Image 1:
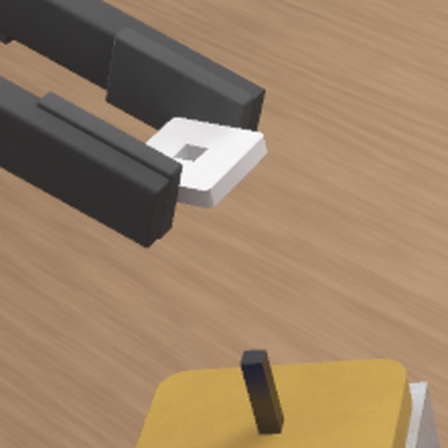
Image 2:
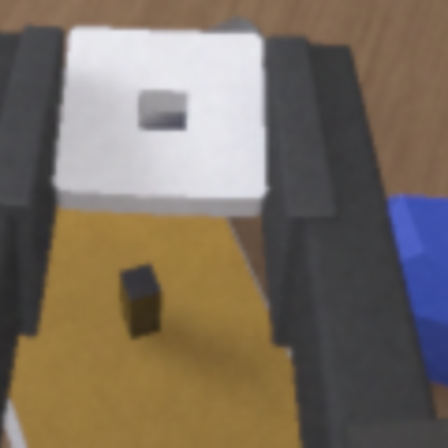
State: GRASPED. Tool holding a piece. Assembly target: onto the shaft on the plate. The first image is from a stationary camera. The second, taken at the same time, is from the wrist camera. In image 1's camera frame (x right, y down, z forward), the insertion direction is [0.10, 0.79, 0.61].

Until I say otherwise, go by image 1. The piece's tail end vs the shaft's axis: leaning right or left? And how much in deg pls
right, 2 degrees

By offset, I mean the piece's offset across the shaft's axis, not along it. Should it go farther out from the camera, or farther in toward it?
Farther out from the camera, 2.7 mm.

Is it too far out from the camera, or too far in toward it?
Too far in toward the camera, 2.7 mm.

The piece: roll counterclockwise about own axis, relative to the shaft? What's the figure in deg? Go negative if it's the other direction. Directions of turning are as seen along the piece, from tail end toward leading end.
-21

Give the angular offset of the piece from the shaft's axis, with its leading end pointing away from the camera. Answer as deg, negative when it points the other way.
2

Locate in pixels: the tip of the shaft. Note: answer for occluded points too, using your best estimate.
(253, 356)

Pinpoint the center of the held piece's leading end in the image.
(194, 171)

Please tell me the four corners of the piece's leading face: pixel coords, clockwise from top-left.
(119, 191), (178, 135), (268, 152), (211, 210)

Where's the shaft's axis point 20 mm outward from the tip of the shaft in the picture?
(237, 298)

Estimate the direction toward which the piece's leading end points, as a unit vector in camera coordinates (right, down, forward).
[0.06, 0.78, 0.63]

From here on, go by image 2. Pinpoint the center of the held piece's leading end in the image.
(162, 130)

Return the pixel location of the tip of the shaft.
(140, 281)

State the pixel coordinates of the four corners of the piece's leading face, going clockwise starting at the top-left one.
(72, 48), (258, 56), (262, 217), (55, 209)

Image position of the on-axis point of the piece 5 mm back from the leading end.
(162, 113)

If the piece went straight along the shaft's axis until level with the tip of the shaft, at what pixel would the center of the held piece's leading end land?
(158, 281)

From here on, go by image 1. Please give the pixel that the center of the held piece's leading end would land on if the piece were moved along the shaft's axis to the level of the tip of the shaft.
(246, 364)

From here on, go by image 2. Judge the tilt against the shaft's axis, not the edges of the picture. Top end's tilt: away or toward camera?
away
